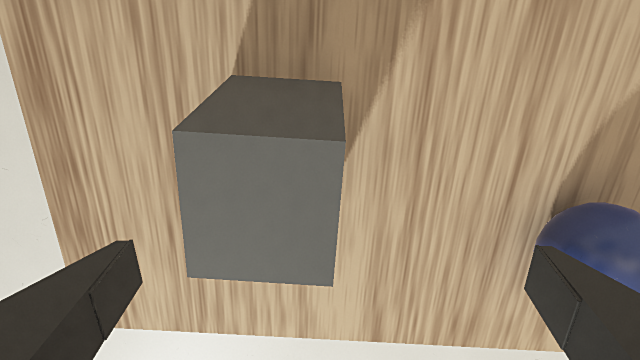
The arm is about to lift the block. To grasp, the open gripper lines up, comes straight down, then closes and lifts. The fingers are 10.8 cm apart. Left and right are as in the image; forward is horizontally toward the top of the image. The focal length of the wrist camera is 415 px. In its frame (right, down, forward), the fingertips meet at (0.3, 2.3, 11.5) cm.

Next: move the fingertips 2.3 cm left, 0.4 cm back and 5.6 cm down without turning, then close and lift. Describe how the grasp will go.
It's held firmly, and lifts cleanly.

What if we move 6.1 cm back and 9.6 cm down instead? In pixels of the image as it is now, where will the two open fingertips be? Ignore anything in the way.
(232, 245) and (430, 248)
